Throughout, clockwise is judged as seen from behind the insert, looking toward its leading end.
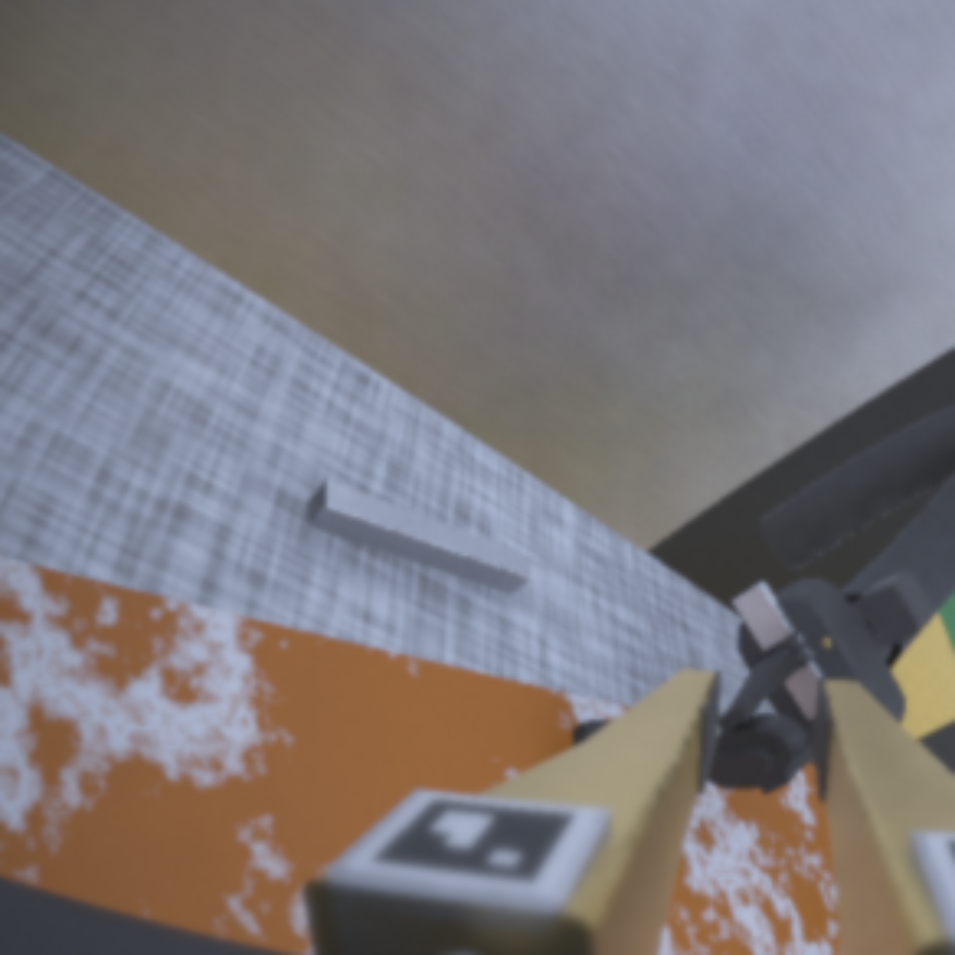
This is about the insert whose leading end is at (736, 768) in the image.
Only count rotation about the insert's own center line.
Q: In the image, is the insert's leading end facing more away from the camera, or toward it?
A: Toward
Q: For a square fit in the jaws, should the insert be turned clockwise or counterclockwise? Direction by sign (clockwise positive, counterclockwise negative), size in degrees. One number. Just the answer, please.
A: 15
